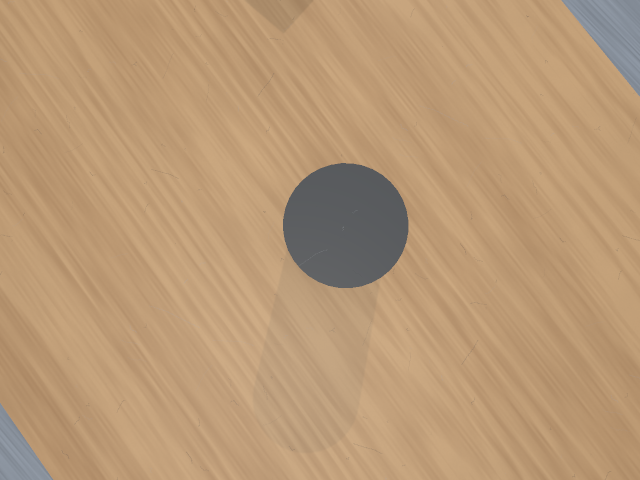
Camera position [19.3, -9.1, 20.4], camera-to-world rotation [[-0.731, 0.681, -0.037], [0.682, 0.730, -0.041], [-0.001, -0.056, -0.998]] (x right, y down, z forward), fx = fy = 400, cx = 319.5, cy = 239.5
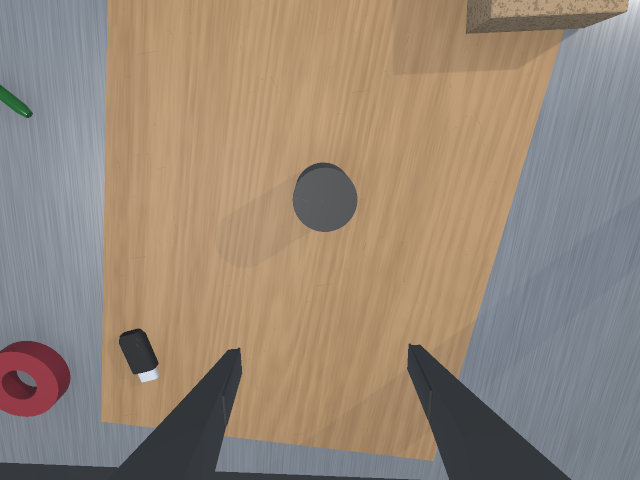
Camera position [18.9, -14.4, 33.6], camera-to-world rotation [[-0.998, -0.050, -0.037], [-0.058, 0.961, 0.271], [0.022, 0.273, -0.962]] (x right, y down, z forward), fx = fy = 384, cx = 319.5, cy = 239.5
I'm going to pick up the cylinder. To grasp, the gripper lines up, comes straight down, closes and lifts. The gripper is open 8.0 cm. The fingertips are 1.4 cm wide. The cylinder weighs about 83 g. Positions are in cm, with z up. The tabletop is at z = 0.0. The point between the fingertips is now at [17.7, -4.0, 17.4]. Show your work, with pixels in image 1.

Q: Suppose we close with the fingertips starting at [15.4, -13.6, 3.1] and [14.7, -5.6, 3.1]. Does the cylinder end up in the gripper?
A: Open fingertips: [315, 126] and [451, 248]
Their height above the table: 3.1 cm
Way in: clear.
The fingers overlap it by 1.8 cm from their tips.
They meet a corner or a slope.
That's too steep for friction to hold.
Answer: No
